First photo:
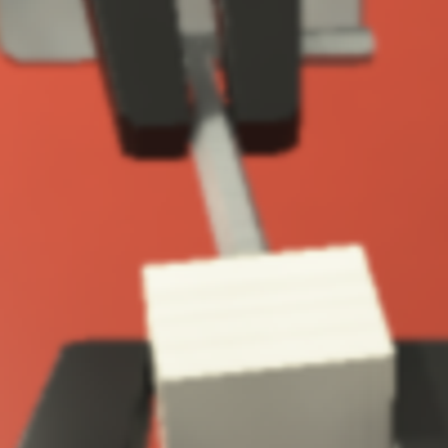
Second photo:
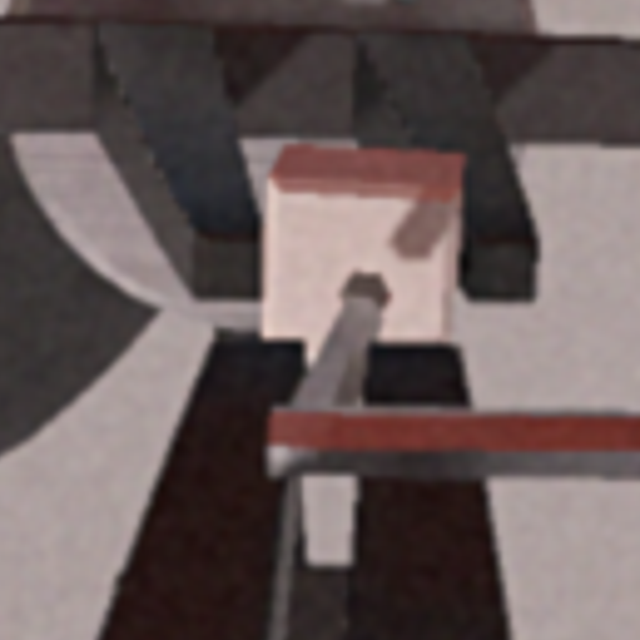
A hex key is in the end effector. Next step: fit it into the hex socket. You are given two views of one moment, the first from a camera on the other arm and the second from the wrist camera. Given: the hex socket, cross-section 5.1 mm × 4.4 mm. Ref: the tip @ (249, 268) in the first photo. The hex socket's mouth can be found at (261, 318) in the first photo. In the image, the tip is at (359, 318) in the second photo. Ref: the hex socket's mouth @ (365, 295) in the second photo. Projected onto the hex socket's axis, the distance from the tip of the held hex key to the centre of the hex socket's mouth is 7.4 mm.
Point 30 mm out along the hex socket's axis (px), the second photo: (343, 400)
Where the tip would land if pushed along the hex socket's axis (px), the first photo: (260, 317)
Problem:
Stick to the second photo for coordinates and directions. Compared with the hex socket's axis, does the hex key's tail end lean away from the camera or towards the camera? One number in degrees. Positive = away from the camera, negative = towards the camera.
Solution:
-9
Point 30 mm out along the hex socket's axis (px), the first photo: (220, 137)
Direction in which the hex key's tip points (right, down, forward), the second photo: [-0.02, -0.12, 0.99]
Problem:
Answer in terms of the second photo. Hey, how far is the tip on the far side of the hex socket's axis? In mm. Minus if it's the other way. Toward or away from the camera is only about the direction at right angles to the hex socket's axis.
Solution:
0
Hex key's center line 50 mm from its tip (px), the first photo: (196, 78)
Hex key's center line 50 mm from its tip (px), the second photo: (320, 416)
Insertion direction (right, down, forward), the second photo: [-0.01, -0.27, 0.96]
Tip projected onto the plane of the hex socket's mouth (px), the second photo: (364, 296)
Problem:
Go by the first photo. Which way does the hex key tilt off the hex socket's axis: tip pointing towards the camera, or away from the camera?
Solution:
Towards
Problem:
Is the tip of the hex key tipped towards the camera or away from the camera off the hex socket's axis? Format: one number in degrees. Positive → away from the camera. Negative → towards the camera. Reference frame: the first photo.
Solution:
-9
